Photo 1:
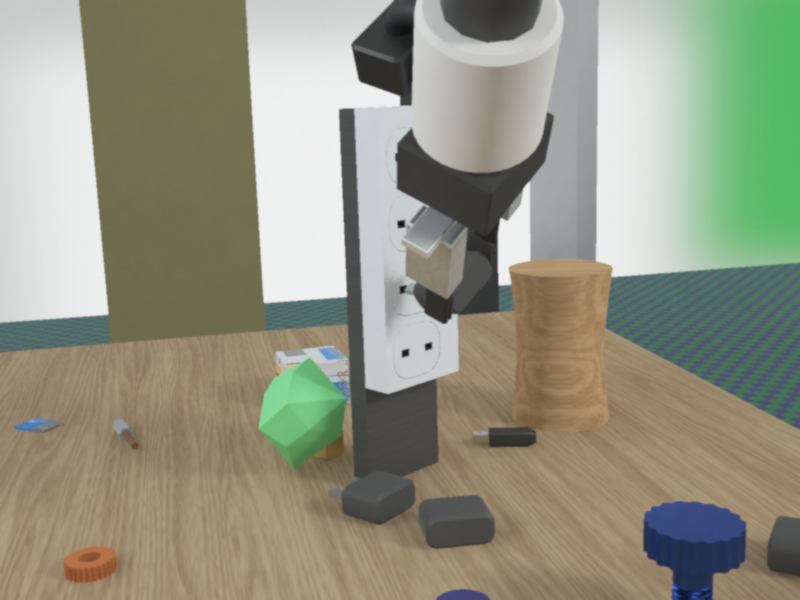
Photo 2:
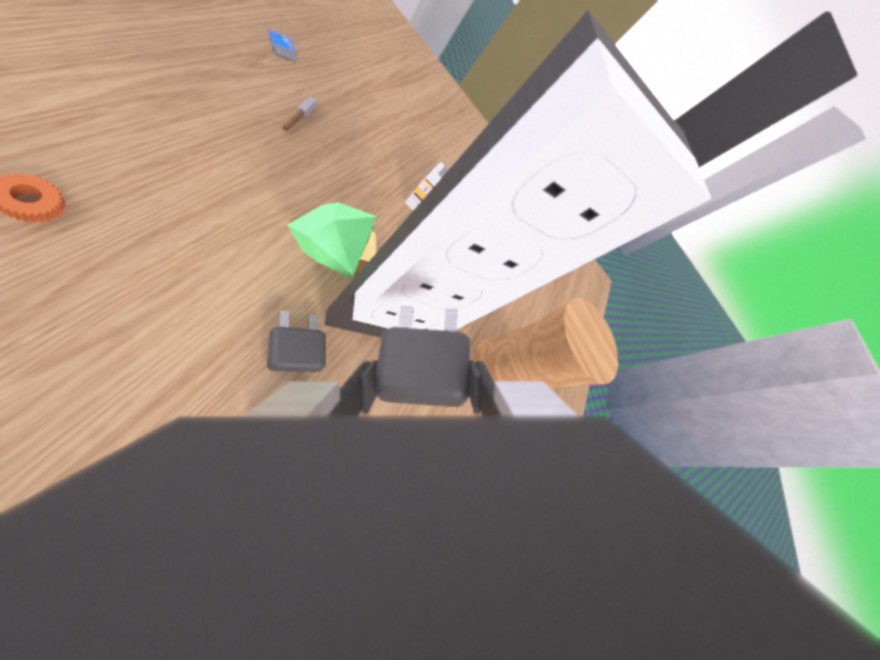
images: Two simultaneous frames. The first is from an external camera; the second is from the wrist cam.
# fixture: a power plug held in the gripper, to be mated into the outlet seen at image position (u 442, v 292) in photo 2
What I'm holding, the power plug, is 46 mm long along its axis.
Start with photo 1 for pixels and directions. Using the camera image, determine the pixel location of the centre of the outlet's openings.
(415, 286)

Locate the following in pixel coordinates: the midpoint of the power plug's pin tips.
(419, 276)

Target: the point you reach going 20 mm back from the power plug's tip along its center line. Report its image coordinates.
(440, 279)

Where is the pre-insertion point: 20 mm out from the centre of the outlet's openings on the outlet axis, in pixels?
(438, 290)

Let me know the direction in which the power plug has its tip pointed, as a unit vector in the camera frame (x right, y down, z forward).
[-0.63, -0.10, 0.77]

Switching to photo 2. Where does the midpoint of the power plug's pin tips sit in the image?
(429, 308)

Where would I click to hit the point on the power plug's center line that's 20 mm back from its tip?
(425, 344)

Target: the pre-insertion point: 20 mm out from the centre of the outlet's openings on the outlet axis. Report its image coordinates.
(442, 324)

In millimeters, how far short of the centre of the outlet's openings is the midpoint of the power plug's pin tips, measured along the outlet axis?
19.3 mm

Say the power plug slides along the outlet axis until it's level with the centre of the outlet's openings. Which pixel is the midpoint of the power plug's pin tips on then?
(429, 274)

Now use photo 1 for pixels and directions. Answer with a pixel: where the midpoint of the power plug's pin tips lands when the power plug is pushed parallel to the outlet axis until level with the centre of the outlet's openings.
(397, 273)

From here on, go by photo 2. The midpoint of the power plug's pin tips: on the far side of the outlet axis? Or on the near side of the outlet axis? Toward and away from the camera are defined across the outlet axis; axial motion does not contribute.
near side

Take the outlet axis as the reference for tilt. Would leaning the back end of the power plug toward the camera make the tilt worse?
Yes

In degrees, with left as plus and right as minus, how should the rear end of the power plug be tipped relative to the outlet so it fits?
-4°

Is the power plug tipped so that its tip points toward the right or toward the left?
Its tip points toward the right.

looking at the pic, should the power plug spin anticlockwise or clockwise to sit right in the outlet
clockwise

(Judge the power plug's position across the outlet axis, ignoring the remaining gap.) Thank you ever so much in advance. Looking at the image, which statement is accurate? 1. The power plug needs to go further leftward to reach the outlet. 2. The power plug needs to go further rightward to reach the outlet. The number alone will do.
2

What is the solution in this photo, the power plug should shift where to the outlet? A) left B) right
B
